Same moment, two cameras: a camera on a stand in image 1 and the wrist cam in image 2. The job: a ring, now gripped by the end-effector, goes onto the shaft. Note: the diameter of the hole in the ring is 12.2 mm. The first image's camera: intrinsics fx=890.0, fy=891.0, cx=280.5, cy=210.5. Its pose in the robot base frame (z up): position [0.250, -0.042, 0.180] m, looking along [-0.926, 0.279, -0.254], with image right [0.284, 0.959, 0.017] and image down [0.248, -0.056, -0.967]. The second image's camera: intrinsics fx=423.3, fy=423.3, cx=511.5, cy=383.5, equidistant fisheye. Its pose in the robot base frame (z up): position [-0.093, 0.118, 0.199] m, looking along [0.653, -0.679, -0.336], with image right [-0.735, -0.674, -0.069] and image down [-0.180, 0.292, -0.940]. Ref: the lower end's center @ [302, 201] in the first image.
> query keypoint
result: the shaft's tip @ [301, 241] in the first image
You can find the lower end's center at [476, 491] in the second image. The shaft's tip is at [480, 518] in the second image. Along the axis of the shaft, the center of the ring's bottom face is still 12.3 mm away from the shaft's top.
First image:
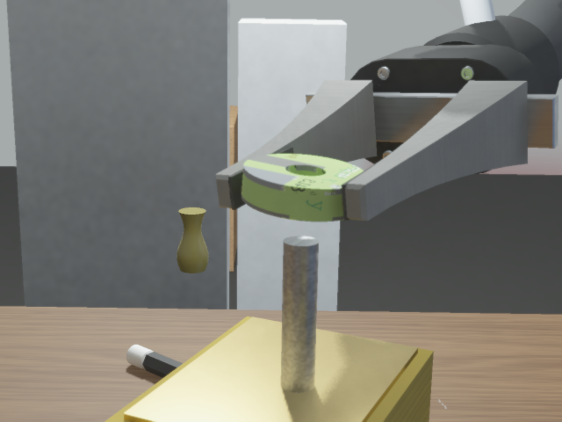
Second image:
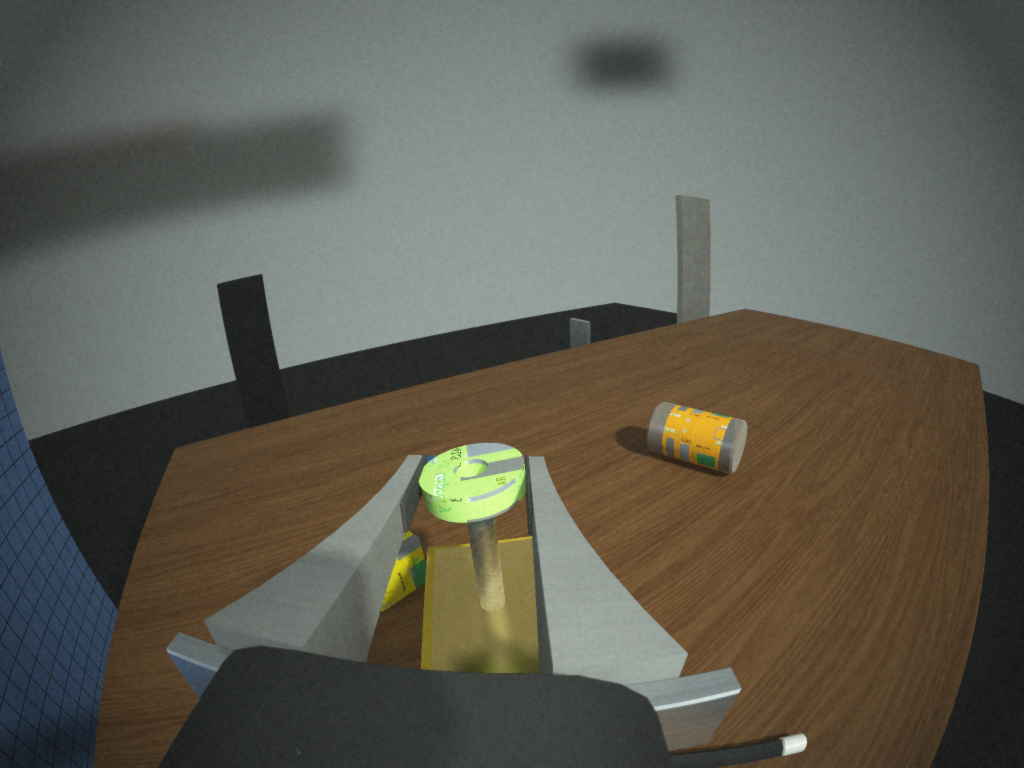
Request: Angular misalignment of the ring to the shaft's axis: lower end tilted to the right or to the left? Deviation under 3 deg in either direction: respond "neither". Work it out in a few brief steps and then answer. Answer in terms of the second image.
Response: Lower end at [476, 491]
10 mm back along its center line: [470, 467]
If it were straight, that would be at [473, 467]
The difference has a component of 2.6 px to the left
At about 2.91 px/mm, that's 2.6 / 2.91 = 0.9 mm
Its tail end leans asin(0.9 / 10) = 5° that way, so its lower end points to the right
So: right
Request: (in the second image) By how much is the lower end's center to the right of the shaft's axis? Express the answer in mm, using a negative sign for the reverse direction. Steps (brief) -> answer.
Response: Lower end at [476, 491], shaft at [480, 518]
Gap along the axis ≈ 12.3 mm
Pushed straight on, it lands at [479, 518]
Its miss has a component of 0.5 px to the left
Scale that way ≈ 2.71 px/mm
Offset = 0.5 / 2.71 = 0.2 mm
So: -0.2
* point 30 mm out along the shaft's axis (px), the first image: [303, 143]
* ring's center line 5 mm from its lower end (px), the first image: [304, 185]
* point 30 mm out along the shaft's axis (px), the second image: [471, 447]
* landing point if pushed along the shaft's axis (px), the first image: [301, 241]
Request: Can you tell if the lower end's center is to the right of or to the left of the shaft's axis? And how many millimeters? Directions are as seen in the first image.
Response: 0.2 mm right
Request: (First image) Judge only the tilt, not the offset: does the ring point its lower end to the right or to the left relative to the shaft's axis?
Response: left
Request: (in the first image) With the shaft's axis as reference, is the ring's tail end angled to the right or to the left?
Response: right
